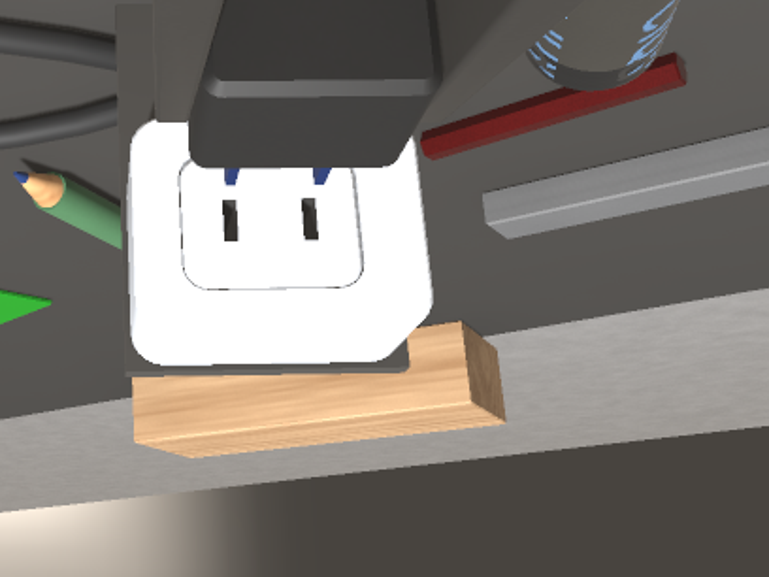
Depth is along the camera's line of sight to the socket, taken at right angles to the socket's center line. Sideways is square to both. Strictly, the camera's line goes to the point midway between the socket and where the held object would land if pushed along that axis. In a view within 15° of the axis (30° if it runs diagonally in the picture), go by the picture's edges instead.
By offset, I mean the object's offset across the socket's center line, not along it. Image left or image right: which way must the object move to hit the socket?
Image right
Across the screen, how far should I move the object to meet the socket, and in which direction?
3 mm to the right
